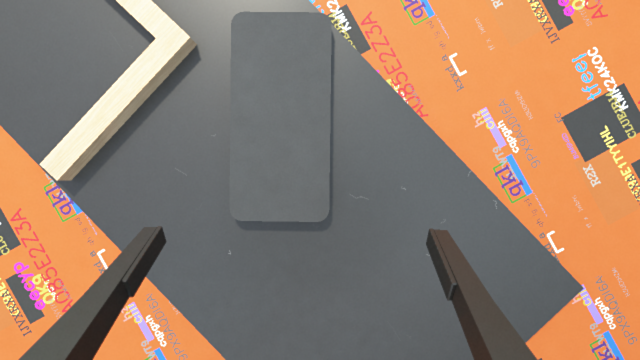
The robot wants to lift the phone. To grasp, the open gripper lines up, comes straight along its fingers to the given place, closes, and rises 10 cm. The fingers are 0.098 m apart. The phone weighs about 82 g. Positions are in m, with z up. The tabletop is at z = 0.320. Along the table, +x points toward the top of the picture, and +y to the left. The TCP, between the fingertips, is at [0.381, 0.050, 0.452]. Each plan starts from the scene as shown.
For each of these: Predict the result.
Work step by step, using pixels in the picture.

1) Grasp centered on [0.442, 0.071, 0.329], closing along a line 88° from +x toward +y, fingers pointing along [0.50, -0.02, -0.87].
Open fingertips: [212, 120] and [346, 125]
Their height above the table: 0.009 m
Way in: clear.
The fingers overlap it by 0.002 m from their tips.
Width at the pads: 0.072 m
Once gripped, the pads press on it head-on.
Weight: about 82 g
Center of mass: [281, 118]
The pads can hold that.
Answer: It's held firmly, and lifts cleanly.

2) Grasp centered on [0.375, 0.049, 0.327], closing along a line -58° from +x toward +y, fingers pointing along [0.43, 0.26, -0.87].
Open fingertips: [254, 247] and [366, 178]
Their height above the table: 0.007 m
Way in: clear.
The fingers overlap it by 0.004 m from their tips.
They meet a corner or a slope.
That's too steep for friction to hold.
Answer: It slips out of the fingers as they lift.

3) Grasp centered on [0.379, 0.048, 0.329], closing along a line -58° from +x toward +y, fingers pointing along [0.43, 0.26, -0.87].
Open fingertips: [254, 243] and [367, 173]
Their height above the table: 0.009 m
Way in: clear.
The fingers overlap it by 0.002 m from their tips.
They meet a corner or a slope.
That's too steep for friction to hold.
Answer: It slips out of the fingers as they lift.

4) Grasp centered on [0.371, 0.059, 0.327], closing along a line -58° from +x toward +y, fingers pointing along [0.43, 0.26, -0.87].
Open fingertips: [240, 253] and [353, 184]
Their height above the table: 0.007 m
Way in: clear.
The fingers overlap it by 0.005 m from their tips.
They meet a corner or a slope.
That's too steep for friction to hold.
Answer: It slips out of the fingers as they lift.

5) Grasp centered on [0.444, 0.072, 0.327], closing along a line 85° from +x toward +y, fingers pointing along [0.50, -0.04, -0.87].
Open fingertips: [213, 113] and [345, 124]
Their height above the table: 0.007 m
Way in: clear.
The fingers overlap it by 0.004 m from their tips.
Width at the pads: 0.073 m
Once gripped, the pads press on it about 5° from head-on.
Weight: about 82 g
Center of mass: [281, 118]
The pads can hold that.
Answer: It's held firmly, and lifts cleanly.

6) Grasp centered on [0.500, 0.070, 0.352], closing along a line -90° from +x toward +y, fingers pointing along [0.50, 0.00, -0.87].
Open fingertips: [203, 27] and [351, 28]
Their height above the table: 0.032 m
Way in: clear.
Between the pads: nothing. They close 0.025 m short of it.
Answer: The fingers miss it, and close on air.

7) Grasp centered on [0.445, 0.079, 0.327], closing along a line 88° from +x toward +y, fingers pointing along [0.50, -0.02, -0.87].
Open fingertips: [203, 115] and [335, 120]
Their height above the table: 0.007 m
Way in: clear.
The fingers overlap it by 0.004 m from their tips.
Width at the pads: 0.072 m
Once gripped, the pads press on it head-on.
Weight: about 82 g
Center of mass: [281, 118]
The pads can hold that.
Answer: It's held firmly, and lifts cleanly.

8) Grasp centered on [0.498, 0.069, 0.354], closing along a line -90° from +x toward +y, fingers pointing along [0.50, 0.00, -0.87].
Open fingertips: [203, 29] and [352, 30]
Their height above the table: 0.034 m
Way in: clear.
Between the pads: nothing. They close 0.026 m short of it.
Answer: The fingers miss it, and close on air.
